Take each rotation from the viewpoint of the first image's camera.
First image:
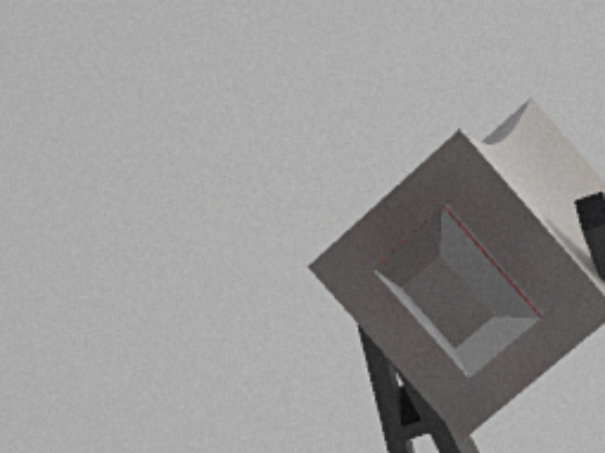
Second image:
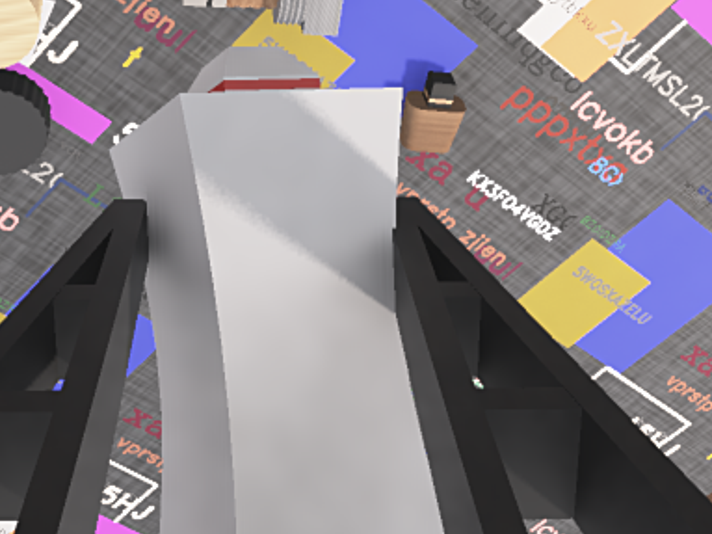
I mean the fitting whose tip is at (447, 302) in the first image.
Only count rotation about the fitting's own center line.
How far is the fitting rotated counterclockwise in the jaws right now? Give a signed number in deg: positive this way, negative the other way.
22
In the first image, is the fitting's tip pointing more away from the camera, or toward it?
Toward
